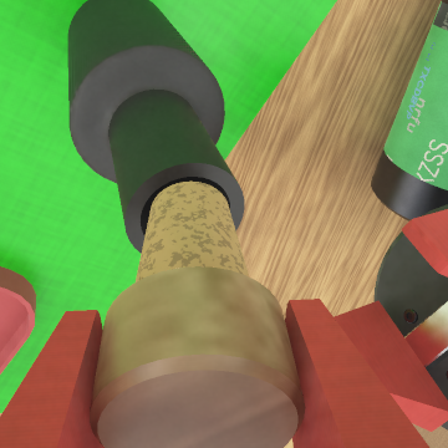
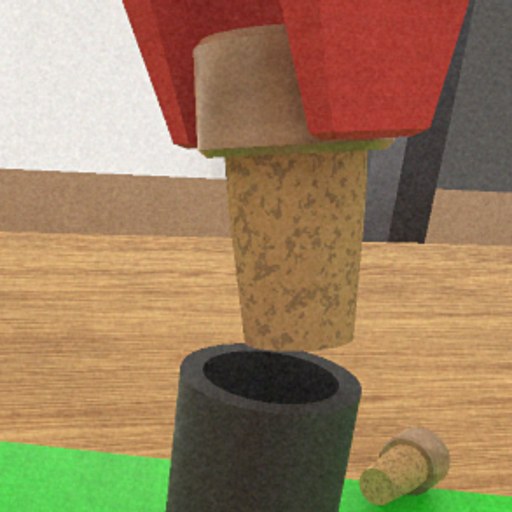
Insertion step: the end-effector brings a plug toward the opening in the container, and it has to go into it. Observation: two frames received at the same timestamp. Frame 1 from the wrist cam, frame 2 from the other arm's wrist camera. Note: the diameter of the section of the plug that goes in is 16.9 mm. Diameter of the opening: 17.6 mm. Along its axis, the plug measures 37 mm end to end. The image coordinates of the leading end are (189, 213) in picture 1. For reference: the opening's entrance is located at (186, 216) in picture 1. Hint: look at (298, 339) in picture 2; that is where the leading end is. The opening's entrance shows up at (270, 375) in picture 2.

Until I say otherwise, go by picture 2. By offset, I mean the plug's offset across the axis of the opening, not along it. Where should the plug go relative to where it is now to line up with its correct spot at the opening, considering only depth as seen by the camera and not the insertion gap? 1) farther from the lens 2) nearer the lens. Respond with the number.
2
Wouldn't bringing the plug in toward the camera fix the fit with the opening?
Yes
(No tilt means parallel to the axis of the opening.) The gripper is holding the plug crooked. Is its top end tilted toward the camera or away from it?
away
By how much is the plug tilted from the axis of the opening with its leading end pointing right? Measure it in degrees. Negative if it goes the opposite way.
10
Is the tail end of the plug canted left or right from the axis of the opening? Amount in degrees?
Left, 10°
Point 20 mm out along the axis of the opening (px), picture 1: (216, 294)
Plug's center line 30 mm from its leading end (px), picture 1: (196, 372)
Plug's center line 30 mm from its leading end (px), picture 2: (294, 94)
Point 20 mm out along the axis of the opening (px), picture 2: (293, 221)
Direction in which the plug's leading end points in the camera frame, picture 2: [0.05, 0.96, 0.27]
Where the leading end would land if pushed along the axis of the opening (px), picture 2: (293, 371)
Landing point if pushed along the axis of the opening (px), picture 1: (184, 199)
